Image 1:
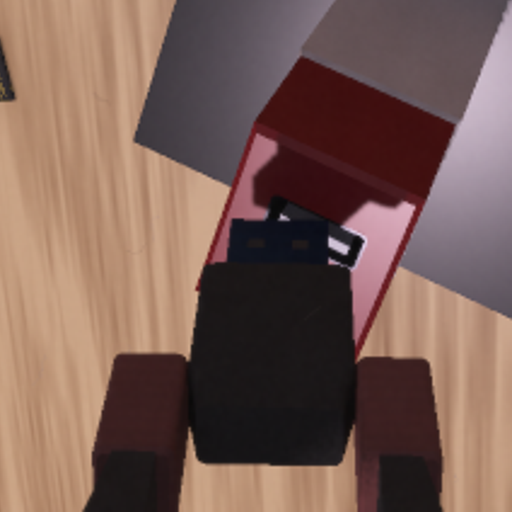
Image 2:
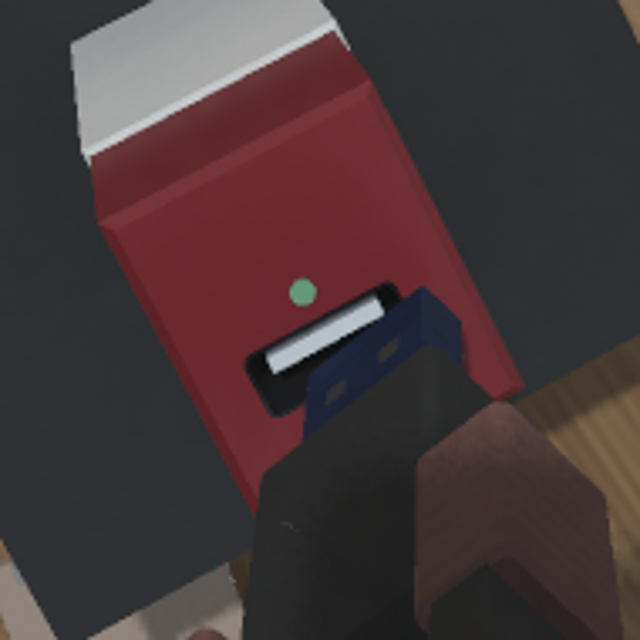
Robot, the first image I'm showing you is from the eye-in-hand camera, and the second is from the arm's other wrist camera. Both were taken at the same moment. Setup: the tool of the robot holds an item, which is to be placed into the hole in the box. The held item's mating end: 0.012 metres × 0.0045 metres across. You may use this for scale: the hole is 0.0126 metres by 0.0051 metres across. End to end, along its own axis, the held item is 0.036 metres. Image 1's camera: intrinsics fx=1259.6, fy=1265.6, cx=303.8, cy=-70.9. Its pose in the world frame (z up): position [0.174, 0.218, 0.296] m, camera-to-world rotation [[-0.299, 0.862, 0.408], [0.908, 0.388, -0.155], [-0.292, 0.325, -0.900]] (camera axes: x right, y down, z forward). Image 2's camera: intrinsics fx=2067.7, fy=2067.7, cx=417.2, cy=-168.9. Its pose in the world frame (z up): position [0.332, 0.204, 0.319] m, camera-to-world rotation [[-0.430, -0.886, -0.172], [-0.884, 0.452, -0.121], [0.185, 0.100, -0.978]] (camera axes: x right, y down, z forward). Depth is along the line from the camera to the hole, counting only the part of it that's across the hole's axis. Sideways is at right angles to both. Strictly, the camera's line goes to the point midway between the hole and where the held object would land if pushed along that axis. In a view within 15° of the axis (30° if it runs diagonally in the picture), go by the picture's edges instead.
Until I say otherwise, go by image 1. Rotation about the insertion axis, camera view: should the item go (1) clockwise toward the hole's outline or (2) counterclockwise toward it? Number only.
1
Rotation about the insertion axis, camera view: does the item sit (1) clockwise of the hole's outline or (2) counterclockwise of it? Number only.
2
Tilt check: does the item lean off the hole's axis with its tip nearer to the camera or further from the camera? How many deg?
8.4° further
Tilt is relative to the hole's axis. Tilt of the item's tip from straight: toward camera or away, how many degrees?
Away, 8.4°
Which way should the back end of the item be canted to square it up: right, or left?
It should be canted left.
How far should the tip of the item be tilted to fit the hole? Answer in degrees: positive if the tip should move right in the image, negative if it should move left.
+14.4°
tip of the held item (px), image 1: (279, 234)
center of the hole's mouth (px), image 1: (313, 232)
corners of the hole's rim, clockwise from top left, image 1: (274, 196), (365, 238), (352, 269), (263, 226)
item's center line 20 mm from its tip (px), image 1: (274, 334)
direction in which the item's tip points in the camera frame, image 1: [0.01, -0.32, 0.95]
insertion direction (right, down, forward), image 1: [0.29, -0.32, 0.90]
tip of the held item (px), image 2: (384, 348)
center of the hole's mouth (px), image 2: (332, 349)
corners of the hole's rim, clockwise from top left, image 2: (245, 361), (390, 283), (418, 338), (274, 416)
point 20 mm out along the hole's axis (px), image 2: (374, 451)
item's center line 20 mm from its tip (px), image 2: (378, 513)
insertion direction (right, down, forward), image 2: [-0.18, -0.10, 0.98]
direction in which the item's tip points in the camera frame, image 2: [0.01, -0.32, 0.95]
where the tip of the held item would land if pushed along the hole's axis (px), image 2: (376, 331)
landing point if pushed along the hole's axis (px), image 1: (288, 218)
